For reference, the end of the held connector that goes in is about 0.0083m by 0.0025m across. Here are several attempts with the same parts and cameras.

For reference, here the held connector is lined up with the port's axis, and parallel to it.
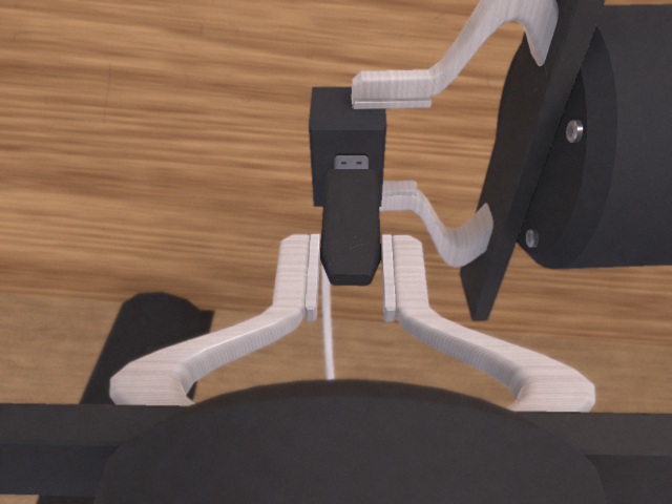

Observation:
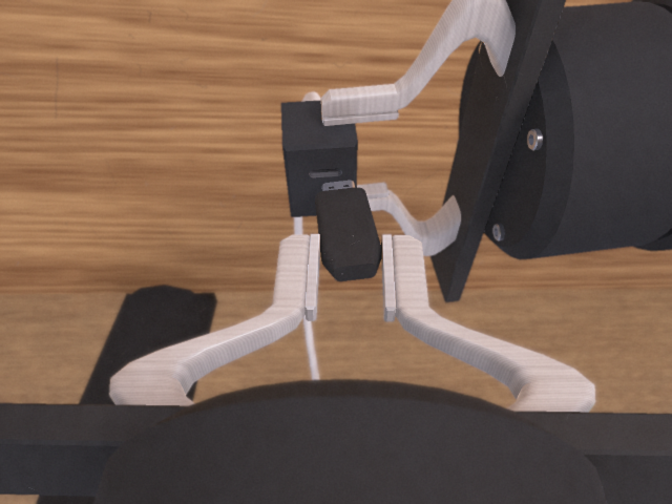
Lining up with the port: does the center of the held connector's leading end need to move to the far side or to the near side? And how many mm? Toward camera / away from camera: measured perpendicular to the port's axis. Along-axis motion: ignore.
2 mm to the near side
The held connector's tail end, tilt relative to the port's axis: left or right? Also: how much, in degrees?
2° right
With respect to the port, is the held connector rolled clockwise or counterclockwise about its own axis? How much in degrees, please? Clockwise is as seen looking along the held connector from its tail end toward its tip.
3° counterclockwise
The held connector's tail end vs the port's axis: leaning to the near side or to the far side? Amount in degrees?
20° to the near side
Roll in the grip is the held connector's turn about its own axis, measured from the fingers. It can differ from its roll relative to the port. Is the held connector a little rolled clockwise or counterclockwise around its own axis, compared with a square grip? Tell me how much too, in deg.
4° counterclockwise
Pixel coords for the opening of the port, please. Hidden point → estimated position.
(325, 173)
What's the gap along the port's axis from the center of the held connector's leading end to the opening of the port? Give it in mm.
3 mm
